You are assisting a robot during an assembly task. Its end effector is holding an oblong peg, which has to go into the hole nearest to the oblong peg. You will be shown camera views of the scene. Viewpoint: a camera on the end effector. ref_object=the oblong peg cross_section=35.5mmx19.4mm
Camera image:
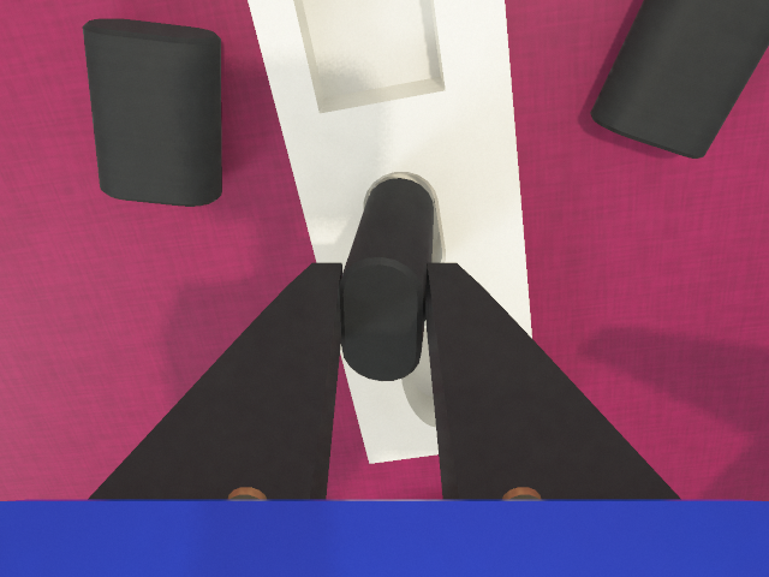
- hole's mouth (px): (405, 232)
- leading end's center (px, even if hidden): (400, 233)
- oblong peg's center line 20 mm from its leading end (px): (392, 267)
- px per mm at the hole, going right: 3.4
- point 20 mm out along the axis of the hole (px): (407, 263)
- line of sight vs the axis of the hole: 25.3°
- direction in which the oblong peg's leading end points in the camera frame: [0.12, -0.53, 0.84]
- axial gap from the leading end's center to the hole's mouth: 0.34 cm
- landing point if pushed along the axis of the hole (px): (399, 228)
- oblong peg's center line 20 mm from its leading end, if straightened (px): (401, 265)
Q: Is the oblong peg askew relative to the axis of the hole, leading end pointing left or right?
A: right
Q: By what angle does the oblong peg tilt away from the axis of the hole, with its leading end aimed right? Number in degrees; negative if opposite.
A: 7.0
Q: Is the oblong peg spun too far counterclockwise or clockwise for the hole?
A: Clockwise
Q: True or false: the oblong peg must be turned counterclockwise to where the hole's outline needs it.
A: True
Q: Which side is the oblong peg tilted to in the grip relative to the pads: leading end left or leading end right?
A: right
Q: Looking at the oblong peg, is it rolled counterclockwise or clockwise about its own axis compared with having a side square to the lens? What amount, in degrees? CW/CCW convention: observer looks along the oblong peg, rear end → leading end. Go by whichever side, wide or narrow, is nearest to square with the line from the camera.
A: counterclockwise, 10.0°
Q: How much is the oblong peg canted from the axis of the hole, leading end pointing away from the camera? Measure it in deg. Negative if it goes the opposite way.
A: -1.8
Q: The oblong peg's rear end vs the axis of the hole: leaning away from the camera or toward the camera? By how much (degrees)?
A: away, 1.8°
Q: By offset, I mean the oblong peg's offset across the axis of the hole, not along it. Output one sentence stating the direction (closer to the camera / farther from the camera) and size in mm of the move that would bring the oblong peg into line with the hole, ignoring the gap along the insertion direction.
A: Move it 1.4 mm farther from the camera.
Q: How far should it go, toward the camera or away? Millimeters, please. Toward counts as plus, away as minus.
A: -1.4 mm
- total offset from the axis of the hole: 0.21 cm
